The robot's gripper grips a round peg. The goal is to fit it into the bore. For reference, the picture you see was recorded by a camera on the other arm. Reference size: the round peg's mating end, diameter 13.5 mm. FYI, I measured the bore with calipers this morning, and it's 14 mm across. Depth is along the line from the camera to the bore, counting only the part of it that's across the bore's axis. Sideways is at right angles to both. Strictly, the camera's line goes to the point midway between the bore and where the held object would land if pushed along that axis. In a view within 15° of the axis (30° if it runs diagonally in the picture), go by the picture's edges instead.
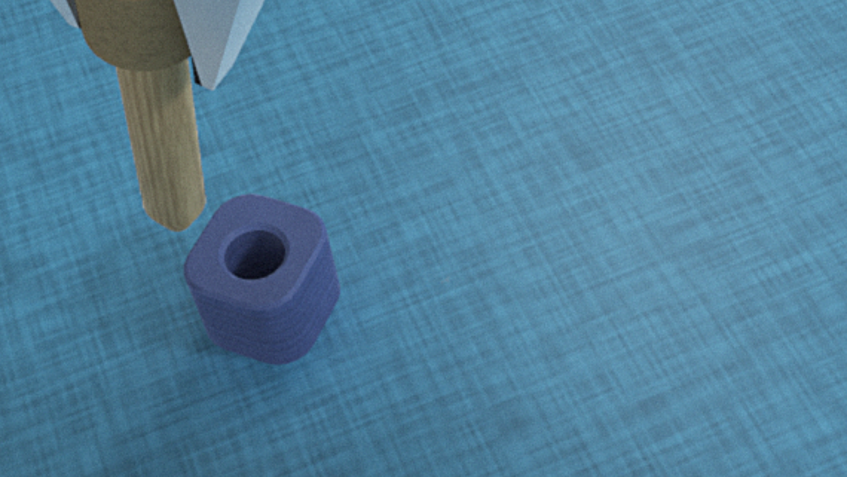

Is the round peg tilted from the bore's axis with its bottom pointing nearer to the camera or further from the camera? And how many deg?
further, 7°
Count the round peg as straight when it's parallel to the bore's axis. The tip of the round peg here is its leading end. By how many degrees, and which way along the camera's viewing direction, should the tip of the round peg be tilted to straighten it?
7° toward the camera
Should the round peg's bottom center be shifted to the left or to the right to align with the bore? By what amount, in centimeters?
right, 1.36 cm
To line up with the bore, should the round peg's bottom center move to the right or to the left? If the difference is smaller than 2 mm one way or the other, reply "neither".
right
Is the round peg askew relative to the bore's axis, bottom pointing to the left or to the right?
left
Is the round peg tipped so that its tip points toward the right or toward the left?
Its tip points toward the left.
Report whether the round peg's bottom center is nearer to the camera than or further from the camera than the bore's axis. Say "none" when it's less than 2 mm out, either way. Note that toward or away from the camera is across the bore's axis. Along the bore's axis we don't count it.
further
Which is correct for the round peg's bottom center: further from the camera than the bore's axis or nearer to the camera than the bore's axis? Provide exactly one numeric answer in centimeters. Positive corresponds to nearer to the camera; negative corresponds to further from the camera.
-0.74
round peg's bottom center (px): (177, 220)
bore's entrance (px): (253, 251)
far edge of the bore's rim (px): (245, 229)
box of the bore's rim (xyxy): [223, 227, 284, 276]
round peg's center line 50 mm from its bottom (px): (154, 78)
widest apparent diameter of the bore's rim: 62 px
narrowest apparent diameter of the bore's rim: 48 px
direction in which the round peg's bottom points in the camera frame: [-0.11, 0.50, 0.86]
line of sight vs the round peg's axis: 33°
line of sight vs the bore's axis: 38°
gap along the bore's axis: 1.02 cm
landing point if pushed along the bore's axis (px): (188, 247)
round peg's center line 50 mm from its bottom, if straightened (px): (116, 63)
